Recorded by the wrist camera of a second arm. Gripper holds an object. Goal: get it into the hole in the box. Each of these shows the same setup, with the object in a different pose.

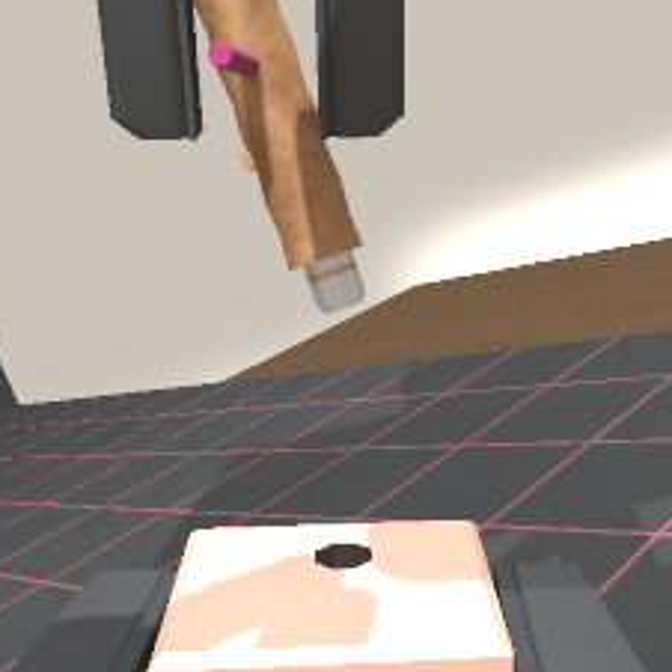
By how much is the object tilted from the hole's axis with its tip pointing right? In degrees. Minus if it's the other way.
+18

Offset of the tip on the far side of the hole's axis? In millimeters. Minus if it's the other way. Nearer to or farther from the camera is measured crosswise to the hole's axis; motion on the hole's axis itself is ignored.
+10

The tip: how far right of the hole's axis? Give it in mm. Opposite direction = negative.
+1
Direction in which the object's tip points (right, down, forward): [0.32, 0.93, 0.18]
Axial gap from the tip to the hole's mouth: 24 mm

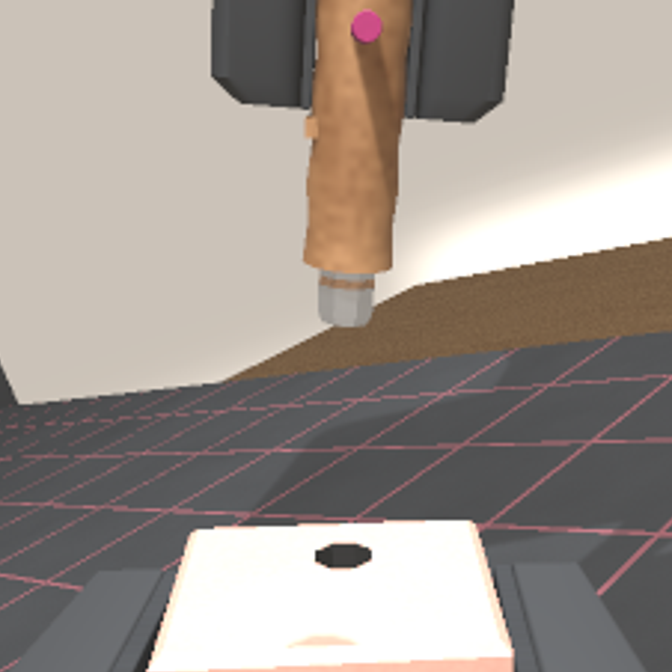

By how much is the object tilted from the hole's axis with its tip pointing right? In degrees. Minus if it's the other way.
-5

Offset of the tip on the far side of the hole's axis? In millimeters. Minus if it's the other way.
-4

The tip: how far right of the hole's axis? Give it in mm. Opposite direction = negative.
+1
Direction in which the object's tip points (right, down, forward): [-0.09, 0.94, 0.32]
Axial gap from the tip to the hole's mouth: 26 mm

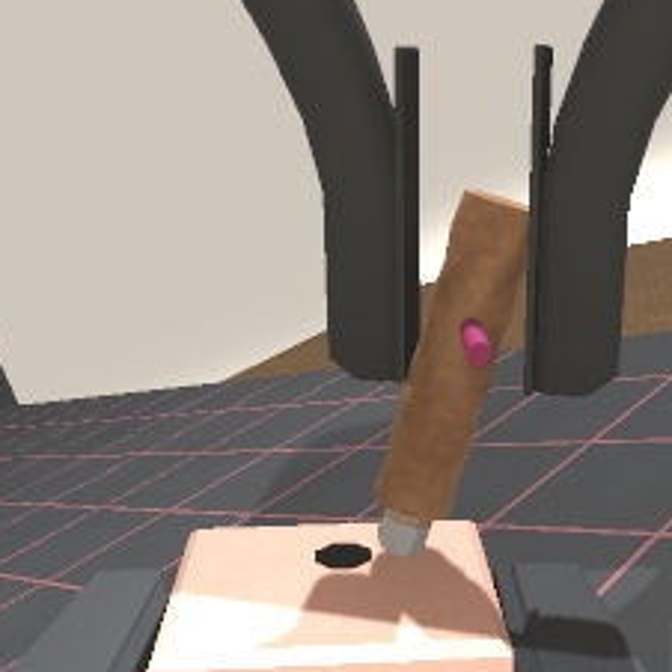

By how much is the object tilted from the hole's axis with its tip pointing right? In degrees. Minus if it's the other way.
-16

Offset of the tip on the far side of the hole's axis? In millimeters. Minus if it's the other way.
0

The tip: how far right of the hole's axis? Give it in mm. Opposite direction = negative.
+6
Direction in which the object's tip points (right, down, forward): [-0.27, 0.92, 0.29]
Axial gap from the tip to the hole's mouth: 1 mm

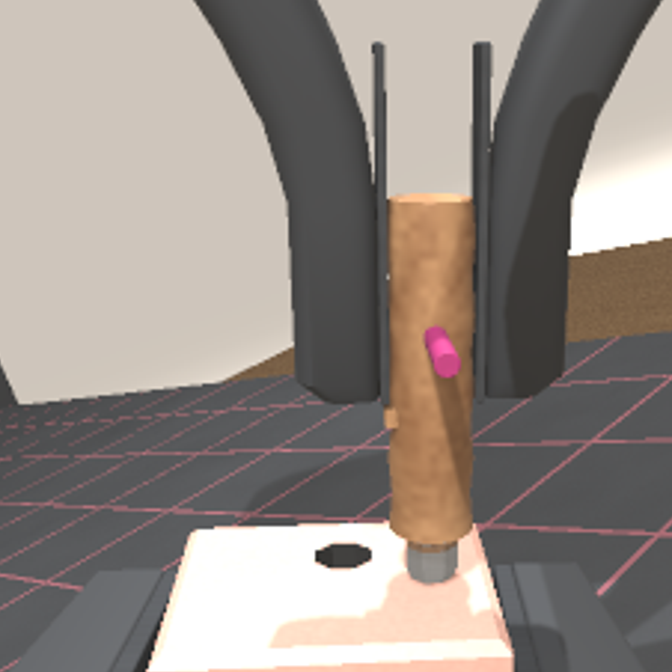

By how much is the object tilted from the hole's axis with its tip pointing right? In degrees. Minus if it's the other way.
0

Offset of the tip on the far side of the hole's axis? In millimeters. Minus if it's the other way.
-5

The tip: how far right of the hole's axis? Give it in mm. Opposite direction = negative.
+9
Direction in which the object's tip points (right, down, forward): [0.01, 0.95, 0.30]
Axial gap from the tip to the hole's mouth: 0 mm

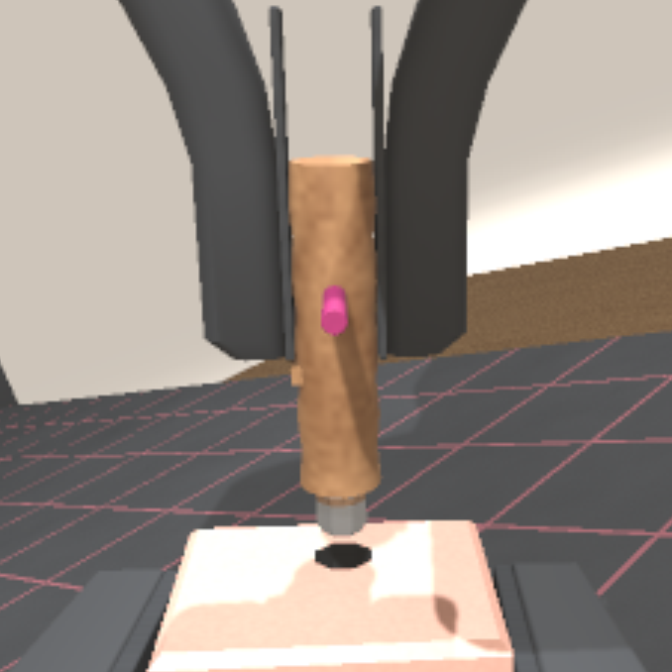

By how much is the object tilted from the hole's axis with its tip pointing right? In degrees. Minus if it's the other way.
0

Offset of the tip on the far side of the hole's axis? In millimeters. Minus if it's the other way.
0

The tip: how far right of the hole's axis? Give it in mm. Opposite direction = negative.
0
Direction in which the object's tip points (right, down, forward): [0.01, 0.95, 0.33]
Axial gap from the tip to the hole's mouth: 3 mm

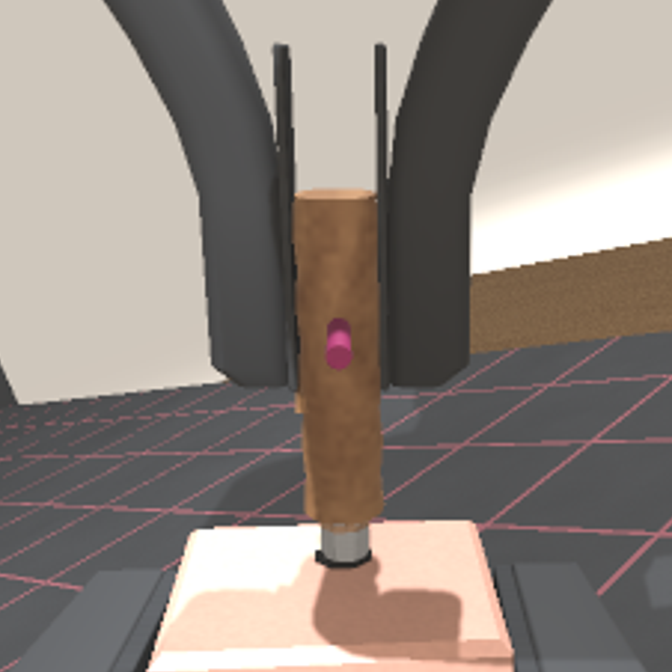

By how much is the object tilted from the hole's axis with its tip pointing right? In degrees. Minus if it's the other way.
0

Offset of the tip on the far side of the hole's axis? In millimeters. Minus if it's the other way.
0

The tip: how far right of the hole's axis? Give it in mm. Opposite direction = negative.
0
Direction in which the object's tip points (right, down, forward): [0.00, 0.95, 0.33]
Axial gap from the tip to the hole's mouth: 0 mm

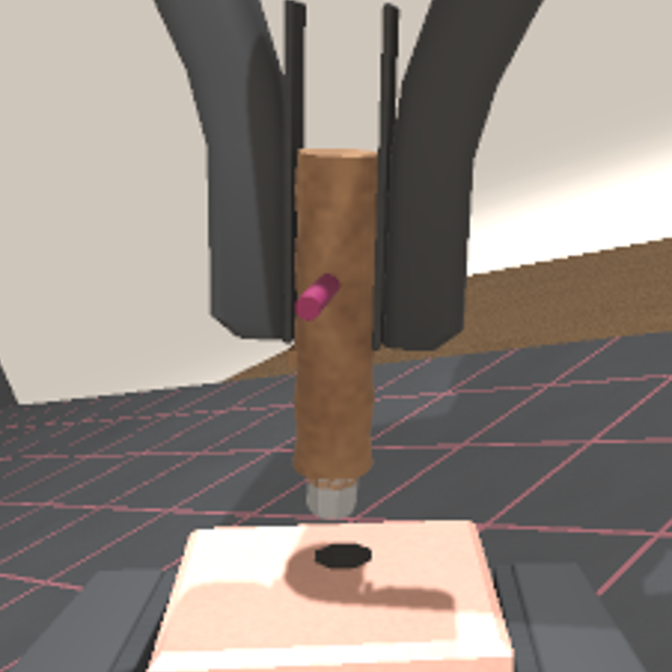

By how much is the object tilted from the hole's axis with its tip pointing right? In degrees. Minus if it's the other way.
-3

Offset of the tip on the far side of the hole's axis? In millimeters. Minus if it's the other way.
+3

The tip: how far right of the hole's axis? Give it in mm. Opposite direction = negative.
-1
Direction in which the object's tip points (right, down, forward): [-0.05, 0.94, 0.33]
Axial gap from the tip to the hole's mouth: 4 mm

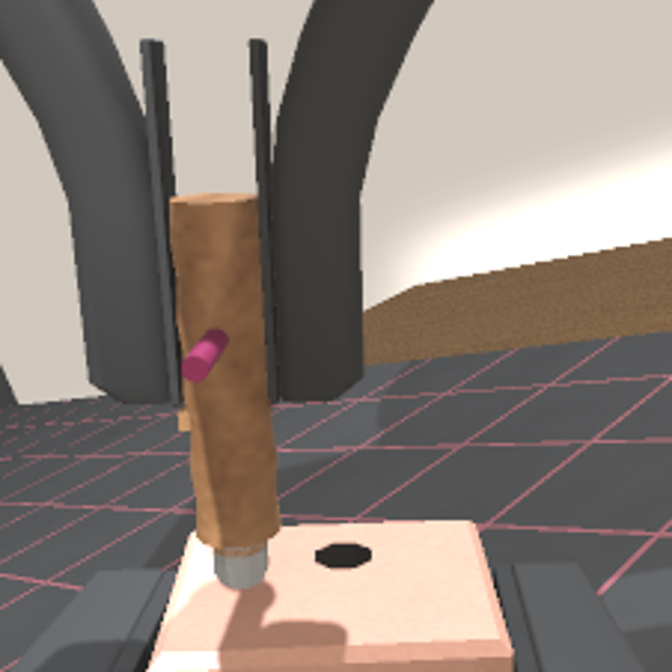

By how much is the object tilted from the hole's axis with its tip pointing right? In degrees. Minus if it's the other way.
0

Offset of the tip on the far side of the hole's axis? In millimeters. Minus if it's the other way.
-5

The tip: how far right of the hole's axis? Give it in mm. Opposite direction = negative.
-10
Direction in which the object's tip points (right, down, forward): [0.02, 0.95, 0.30]
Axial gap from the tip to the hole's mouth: 1 mm
